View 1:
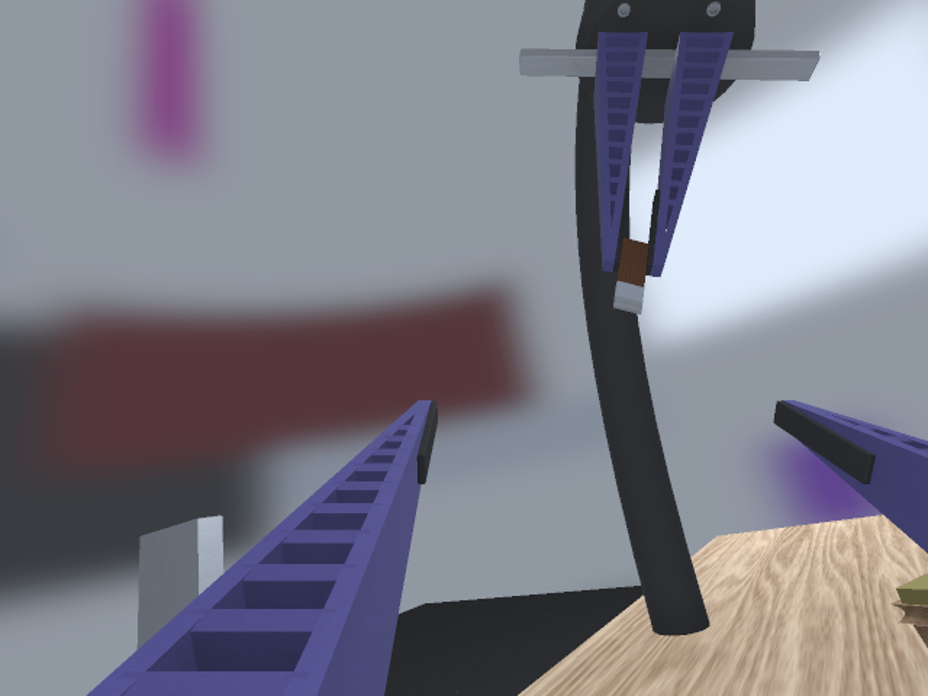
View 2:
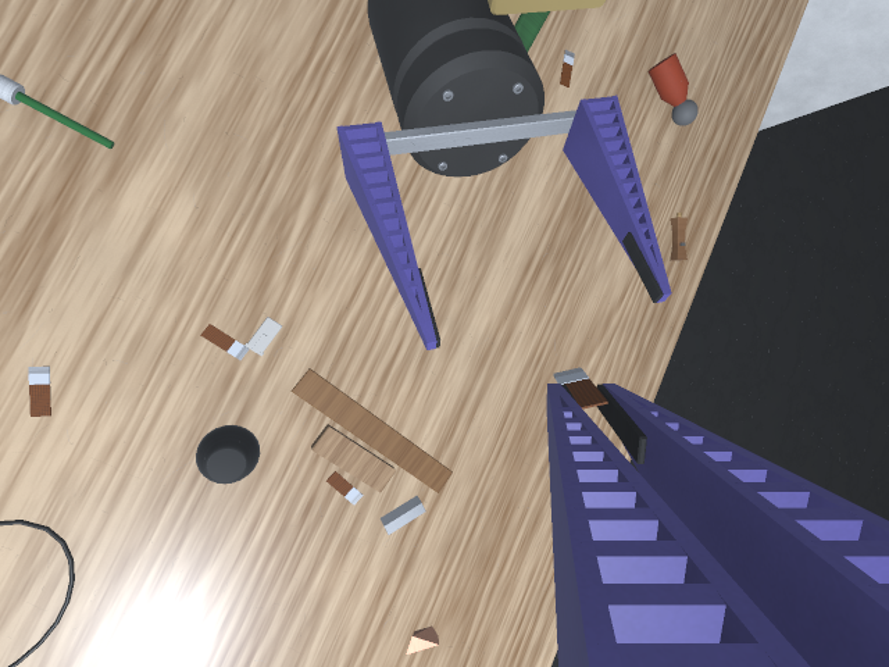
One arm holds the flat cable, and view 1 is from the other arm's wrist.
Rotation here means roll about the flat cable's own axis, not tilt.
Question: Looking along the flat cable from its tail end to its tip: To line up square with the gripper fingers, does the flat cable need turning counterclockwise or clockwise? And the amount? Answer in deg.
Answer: clockwise, 14°
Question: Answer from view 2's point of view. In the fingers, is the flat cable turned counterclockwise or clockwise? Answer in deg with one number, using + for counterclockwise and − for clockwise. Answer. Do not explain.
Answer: +14
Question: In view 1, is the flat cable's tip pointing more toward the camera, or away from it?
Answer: toward
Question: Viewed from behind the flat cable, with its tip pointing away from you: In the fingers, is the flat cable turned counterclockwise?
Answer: yes
